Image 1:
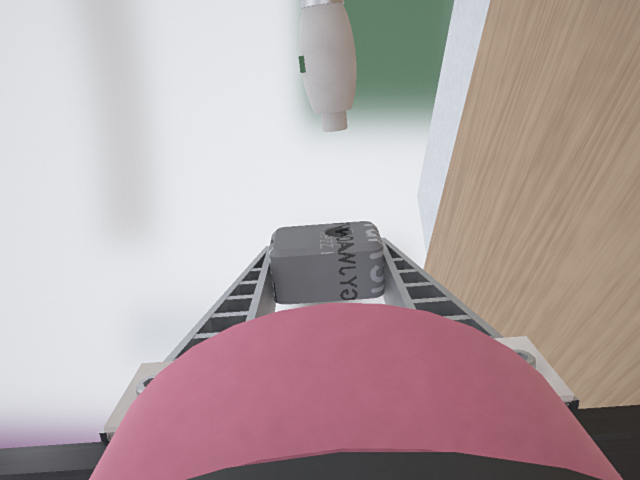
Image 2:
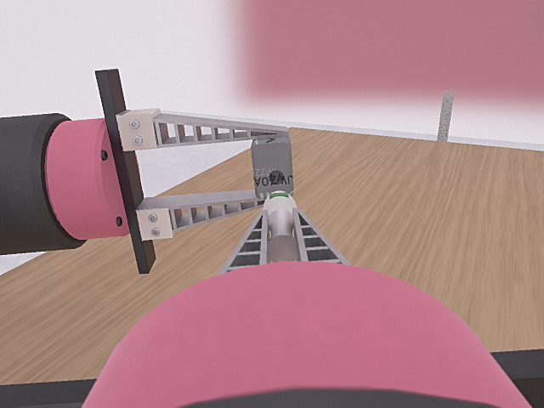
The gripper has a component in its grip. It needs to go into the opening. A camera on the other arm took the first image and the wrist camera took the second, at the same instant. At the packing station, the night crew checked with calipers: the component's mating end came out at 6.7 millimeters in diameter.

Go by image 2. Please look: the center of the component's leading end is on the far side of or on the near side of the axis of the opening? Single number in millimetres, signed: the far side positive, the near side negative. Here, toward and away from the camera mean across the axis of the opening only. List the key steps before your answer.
Image 2: tip at (279, 198), opening at (276, 178)
Image 1: tip at (335, 129), opening at (338, 231)
Let g be the gap along the axis, d the offset away from image 2's camera, and s the offset to the right in image 2
s ≈ 1.4 mm
In image 2 it looks 9.0 mm out along the axis: 0.29 g + 0.96 d - 0.01 s = 9.0
In image 1 it looks 27.0 mm out along the axis: 0.93 g - 0.02 d + 0.36 s = 27.0
Solving: g = 28.5 mm, d = 0.8 mm
So: 0.8
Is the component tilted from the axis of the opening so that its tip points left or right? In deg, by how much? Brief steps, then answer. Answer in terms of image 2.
Tip at (279, 198)
50 mm back along its center line: (282, 244)
If it were straight, that would be at (279, 250)
The difference has a component of 3.3 px right
At about 3.03 px/mm, that's 3.3 / 3.03 = 1.1 mm
Its back end leans asin(1.1 / 50) = 1° that way, so its tip points left
So: 1° left
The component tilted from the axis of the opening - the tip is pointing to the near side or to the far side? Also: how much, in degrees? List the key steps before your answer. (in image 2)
Tip at (279, 198)
50 mm back along its center line: (282, 244)
If it were straight, that would be at (279, 250)
The difference has a component of 5.6 px to the near side
At about 2.72 px/mm, that's 5.6 / 2.72 = 2.1 mm
Its back end leans asin(2.1 / 50) = 2° that way, so its tip points to the far side
So: 2° to the far side
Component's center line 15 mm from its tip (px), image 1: (329, 70)
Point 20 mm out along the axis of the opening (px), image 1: (334, 162)
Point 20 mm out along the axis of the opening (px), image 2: (276, 190)
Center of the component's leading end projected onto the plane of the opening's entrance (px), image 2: (279, 179)
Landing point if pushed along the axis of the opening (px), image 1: (340, 229)
